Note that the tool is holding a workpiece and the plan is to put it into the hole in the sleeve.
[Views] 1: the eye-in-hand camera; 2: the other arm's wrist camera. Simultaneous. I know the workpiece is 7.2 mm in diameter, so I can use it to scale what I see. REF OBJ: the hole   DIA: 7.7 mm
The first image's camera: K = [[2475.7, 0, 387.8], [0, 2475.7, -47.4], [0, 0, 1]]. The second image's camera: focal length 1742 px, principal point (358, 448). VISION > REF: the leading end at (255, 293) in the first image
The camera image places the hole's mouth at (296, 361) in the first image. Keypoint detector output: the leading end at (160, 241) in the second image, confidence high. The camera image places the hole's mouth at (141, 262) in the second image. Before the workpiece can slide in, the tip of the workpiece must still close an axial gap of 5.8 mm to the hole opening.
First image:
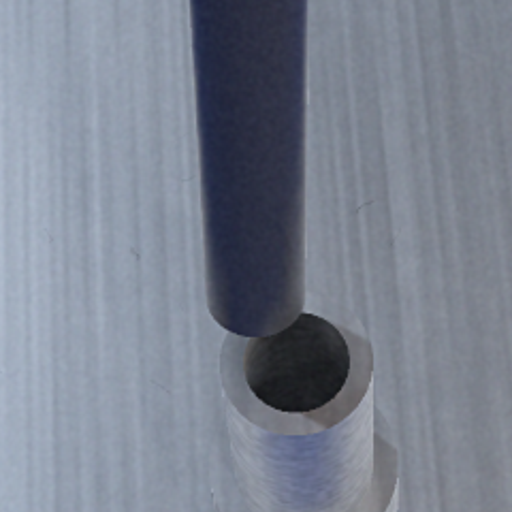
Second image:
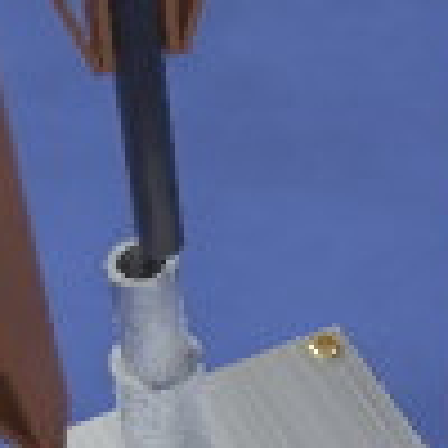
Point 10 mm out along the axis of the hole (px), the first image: (292, 307)
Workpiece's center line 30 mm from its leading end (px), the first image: (249, 41)
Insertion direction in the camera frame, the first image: [-0.01, 0.52, 0.86]
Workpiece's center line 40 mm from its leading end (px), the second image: (136, 49)
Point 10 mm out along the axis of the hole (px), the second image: (134, 214)
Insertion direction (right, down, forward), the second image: [0.01, 0.64, 0.77]
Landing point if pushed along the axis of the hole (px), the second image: (164, 269)
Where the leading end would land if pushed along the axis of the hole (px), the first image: (259, 324)
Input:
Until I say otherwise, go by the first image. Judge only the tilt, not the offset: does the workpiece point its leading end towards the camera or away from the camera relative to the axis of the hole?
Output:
Towards
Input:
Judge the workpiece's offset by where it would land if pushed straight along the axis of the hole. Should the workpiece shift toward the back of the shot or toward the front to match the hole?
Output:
Toward the front
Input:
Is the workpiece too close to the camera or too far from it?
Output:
Too far
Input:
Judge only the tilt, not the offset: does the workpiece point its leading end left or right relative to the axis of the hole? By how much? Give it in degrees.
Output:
Left, 2.1°
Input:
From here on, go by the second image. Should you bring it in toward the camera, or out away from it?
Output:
Out away from it
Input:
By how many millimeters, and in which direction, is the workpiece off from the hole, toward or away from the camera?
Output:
2.2 mm toward the camera
